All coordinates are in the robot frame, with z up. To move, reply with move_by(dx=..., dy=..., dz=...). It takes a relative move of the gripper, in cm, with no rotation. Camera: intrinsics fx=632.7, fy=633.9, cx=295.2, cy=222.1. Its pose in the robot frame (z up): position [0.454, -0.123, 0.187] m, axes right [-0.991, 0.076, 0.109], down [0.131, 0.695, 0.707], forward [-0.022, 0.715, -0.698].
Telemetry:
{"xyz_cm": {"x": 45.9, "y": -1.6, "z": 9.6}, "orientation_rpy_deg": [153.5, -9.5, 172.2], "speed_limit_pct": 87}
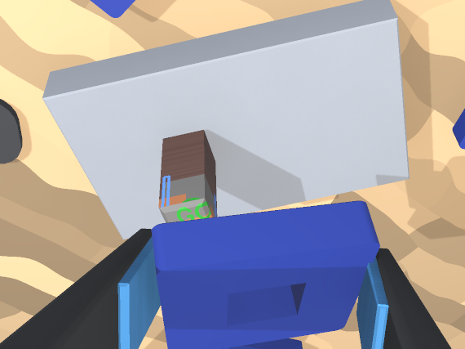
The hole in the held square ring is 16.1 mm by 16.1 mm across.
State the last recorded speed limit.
87%

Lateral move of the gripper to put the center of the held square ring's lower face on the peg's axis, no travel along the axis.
move_by(dx=2.1, dy=2.7, dz=0.0)
